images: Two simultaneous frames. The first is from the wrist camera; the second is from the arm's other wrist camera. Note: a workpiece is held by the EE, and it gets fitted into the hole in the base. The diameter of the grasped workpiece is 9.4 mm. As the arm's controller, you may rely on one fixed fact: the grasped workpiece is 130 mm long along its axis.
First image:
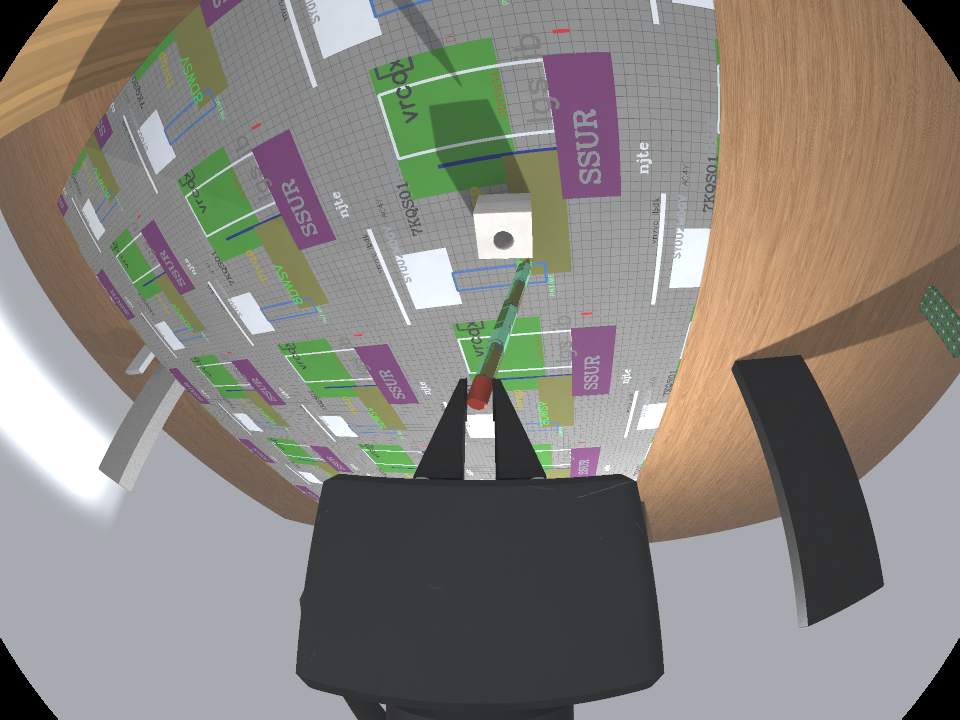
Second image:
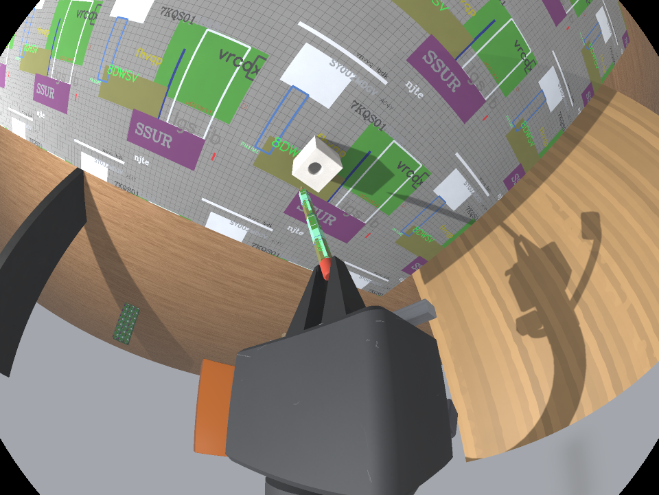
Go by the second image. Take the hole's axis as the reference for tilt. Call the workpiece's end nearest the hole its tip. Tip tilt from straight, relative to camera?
6° away from the camera.
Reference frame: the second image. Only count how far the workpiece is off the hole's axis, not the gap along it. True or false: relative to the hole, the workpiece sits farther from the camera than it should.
True
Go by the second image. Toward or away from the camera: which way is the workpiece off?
Away from the camera
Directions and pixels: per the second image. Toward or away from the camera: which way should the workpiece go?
Toward the camera
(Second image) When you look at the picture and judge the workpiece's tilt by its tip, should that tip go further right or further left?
The tip should go further right.
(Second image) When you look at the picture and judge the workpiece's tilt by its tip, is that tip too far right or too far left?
The tip is too far left.
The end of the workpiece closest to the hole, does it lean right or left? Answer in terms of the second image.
It leans left.
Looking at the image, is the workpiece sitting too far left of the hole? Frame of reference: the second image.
Yes
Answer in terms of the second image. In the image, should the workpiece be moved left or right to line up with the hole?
Right
